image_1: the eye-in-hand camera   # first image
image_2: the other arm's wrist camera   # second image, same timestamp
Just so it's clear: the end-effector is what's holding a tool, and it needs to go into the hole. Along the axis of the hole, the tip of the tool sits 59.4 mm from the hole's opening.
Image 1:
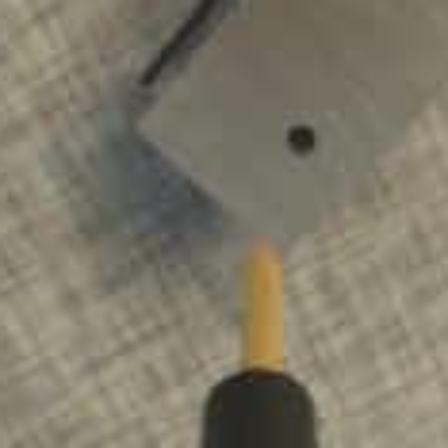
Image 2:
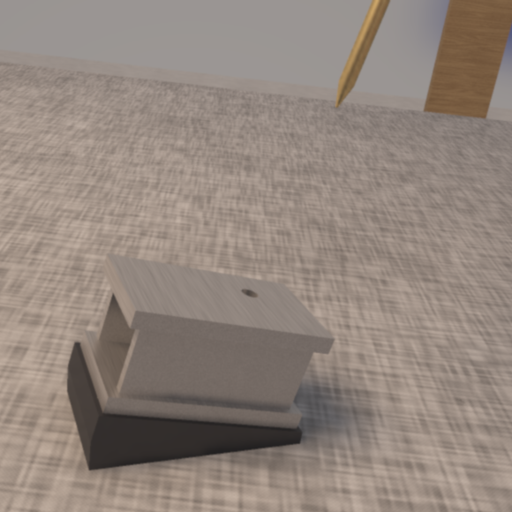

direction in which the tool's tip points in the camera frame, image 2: [-0.36, 0.91, 0.22]
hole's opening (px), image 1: (300, 141)
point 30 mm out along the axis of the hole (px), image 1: (302, 199)
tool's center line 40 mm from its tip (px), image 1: (259, 421)
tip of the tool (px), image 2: (336, 107)
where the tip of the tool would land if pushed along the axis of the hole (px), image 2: (260, 304)

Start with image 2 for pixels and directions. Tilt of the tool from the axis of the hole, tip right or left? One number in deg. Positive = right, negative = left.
-2

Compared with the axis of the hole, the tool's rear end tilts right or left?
right

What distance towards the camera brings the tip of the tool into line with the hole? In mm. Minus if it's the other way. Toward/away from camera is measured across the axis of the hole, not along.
-5.7

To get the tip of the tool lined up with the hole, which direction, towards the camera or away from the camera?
away
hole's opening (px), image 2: (249, 293)
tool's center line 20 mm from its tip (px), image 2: (367, 33)

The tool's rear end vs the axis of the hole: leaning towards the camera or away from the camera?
away

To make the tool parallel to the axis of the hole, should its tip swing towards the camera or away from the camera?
away
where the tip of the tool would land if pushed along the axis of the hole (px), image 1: (268, 115)

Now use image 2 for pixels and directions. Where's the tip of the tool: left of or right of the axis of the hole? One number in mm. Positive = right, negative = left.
4.2

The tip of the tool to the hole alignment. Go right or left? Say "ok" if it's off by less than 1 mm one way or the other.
left
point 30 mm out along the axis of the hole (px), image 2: (284, 200)
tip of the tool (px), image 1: (262, 242)
